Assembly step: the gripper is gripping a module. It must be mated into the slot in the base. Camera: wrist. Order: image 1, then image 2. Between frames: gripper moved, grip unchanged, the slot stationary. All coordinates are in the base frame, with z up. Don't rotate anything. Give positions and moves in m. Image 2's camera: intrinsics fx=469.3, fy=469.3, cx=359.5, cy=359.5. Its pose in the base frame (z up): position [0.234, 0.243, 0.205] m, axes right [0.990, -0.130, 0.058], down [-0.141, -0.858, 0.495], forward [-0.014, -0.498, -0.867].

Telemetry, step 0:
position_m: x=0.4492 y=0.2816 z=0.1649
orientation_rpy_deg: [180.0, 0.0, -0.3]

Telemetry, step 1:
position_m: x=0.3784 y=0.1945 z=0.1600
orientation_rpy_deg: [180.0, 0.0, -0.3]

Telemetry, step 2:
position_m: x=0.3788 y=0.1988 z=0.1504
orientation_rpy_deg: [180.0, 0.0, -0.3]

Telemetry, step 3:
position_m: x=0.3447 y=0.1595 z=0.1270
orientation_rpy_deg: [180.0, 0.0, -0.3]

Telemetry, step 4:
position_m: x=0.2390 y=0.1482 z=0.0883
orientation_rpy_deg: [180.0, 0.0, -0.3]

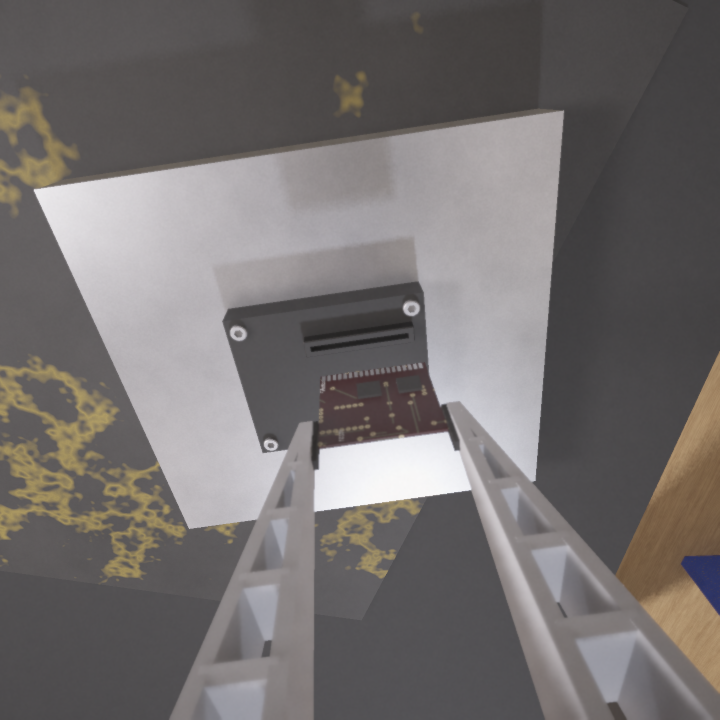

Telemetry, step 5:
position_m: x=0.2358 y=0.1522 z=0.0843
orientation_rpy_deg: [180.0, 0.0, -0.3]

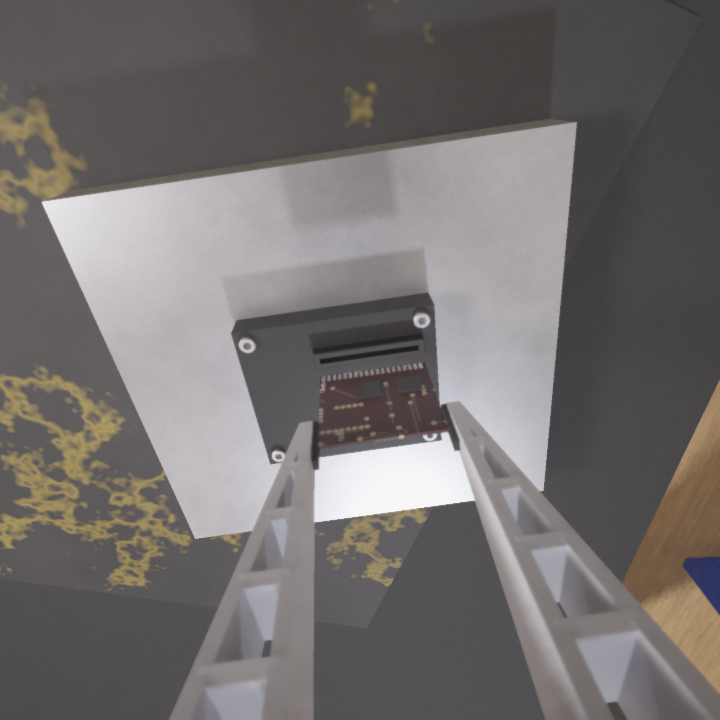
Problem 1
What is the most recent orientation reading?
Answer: [180.0, 0.0, -0.3]
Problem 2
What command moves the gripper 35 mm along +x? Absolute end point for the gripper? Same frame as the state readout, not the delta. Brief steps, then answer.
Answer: Now at x=0.2358 y=0.1522 z=0.0843
Move by x=0.0350 y=0.0000 z=0.0000
x: 0.2358 + 0.0350 = 0.2708
y: 0.1522 + 0.0000 = 0.1522
z: 0.0843 + 0.0000 = 0.0843
So: x=0.2708 y=0.1522 z=0.0843
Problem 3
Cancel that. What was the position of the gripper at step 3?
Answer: x=0.3447 y=0.1595 z=0.1270
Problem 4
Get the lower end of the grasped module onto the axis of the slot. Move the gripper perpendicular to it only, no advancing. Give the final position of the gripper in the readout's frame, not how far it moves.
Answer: x=0.2355 y=0.1512 z=0.0843
